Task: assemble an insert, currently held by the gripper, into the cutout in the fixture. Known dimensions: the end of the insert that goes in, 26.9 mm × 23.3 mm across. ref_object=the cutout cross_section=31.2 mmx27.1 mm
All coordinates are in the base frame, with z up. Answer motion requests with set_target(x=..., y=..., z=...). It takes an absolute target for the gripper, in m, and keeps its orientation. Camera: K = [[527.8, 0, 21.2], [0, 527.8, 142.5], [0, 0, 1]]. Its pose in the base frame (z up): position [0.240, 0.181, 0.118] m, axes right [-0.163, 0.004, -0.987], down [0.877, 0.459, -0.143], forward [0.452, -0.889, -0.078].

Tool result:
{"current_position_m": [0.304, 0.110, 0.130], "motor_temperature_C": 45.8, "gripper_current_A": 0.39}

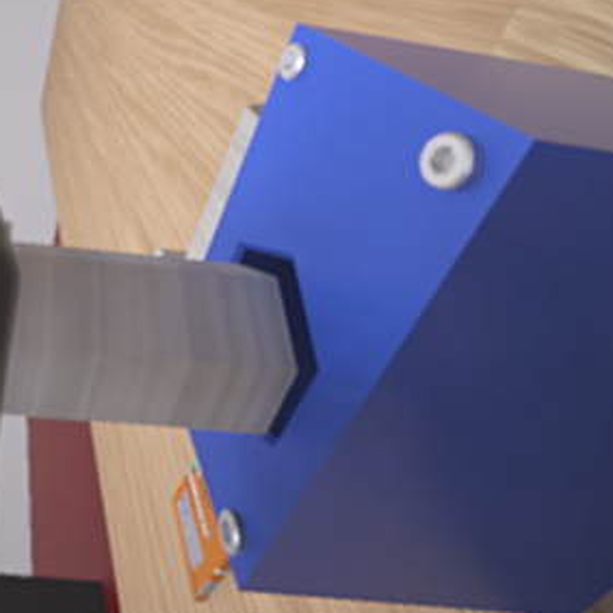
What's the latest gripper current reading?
0.39 A
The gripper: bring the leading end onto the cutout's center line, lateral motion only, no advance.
set_target(x=0.304, y=0.108, z=0.130)
